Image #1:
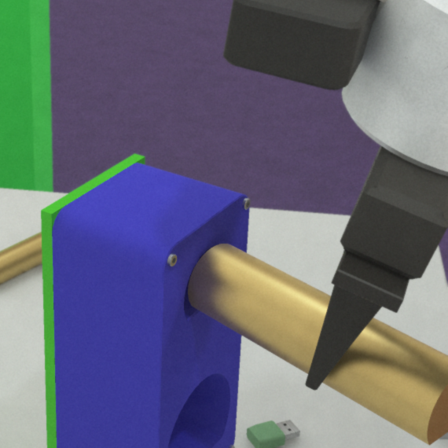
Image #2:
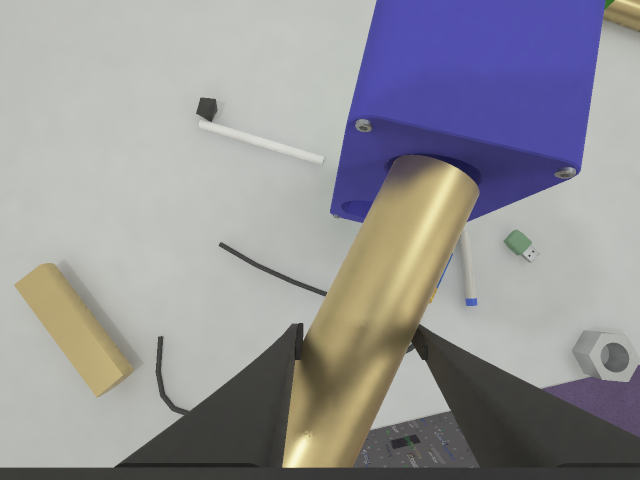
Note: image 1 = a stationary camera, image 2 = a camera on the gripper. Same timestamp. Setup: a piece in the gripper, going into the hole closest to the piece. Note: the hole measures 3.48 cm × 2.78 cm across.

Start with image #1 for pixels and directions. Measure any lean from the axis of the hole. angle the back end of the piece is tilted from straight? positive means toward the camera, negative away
+11°
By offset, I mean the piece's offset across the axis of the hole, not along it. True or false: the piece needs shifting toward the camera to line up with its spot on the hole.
False
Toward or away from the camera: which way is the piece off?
Toward the camera
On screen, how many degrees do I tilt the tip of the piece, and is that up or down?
8°, down
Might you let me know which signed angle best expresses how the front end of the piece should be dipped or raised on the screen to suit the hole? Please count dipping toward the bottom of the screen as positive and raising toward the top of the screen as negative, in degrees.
+8°
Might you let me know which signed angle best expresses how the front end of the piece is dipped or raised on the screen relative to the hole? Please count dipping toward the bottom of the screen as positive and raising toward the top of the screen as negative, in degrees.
-8°
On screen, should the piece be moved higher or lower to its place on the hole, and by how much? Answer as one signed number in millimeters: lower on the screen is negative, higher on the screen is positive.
-4.5 mm
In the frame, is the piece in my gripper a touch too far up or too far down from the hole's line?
up
